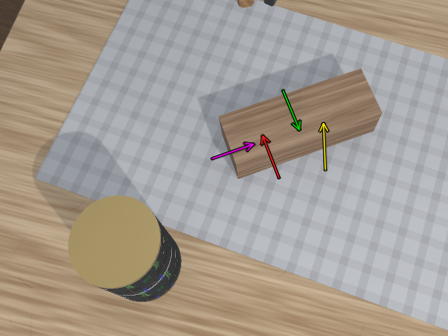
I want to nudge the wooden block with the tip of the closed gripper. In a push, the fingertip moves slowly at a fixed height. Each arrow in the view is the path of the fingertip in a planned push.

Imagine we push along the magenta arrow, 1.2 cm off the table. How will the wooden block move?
It slides along with almost no turn.

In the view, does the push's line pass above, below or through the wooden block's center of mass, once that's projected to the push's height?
Through it

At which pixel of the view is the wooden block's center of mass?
(299, 123)

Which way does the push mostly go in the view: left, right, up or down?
right
